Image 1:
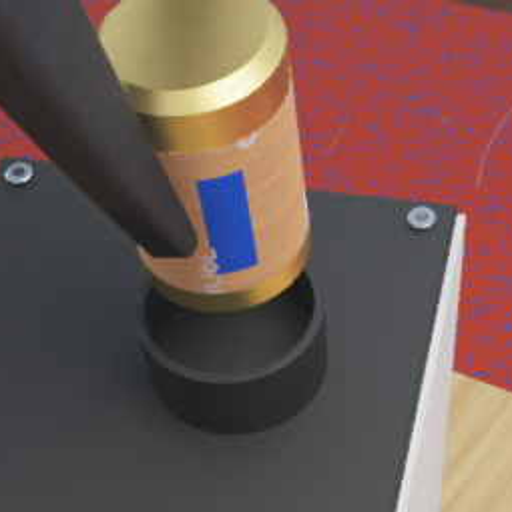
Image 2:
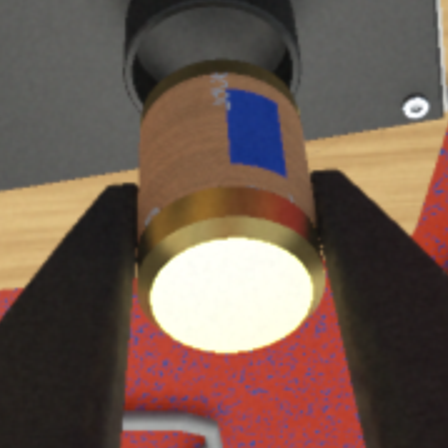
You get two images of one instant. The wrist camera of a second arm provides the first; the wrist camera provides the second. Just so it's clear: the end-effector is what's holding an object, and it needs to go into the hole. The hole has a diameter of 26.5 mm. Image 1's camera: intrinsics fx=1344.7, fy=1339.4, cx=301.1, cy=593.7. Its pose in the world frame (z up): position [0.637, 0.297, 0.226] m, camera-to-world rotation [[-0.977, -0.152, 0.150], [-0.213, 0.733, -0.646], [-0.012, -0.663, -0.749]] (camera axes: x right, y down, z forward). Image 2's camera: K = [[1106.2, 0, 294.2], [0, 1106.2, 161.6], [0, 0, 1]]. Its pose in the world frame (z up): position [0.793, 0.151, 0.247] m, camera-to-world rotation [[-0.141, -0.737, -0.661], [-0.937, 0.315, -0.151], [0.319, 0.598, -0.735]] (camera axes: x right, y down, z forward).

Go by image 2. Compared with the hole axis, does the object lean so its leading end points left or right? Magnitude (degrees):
0.4° left
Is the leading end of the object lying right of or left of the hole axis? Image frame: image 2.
right
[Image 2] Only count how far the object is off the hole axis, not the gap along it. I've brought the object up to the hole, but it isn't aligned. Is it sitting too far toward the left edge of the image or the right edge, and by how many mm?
The right edge, 0.8 mm
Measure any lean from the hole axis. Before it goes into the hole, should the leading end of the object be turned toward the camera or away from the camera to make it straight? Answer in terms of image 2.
toward
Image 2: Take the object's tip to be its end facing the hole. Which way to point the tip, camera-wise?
Toward the camera.
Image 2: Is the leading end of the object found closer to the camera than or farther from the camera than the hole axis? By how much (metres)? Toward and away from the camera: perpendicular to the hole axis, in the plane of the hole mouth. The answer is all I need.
0.0007 m farther
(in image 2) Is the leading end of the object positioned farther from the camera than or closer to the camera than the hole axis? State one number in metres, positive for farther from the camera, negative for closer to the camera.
0.0007
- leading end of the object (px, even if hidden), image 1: [227, 255]
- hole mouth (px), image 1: [229, 305]
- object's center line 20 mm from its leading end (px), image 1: [207, 151]
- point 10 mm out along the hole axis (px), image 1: [221, 260]
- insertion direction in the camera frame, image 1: [0.06, 0.47, 0.88]
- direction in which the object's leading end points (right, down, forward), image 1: [0.09, 0.48, 0.87]
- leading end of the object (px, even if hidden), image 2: [220, 117]
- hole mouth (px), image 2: [213, 74]
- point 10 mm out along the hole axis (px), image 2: [214, 112]
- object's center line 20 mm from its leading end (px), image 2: [225, 201]
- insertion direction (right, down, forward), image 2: [-0.09, -0.66, 0.75]
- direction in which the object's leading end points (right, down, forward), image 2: [-0.09, -0.63, 0.77]
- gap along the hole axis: 0.0105 m
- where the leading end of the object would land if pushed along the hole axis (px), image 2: [217, 78]
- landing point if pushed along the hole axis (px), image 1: [235, 302]
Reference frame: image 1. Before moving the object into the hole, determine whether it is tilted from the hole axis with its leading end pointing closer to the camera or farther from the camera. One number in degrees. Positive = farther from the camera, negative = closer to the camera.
-1.3
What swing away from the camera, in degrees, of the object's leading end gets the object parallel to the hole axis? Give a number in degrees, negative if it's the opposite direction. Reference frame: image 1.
1.3
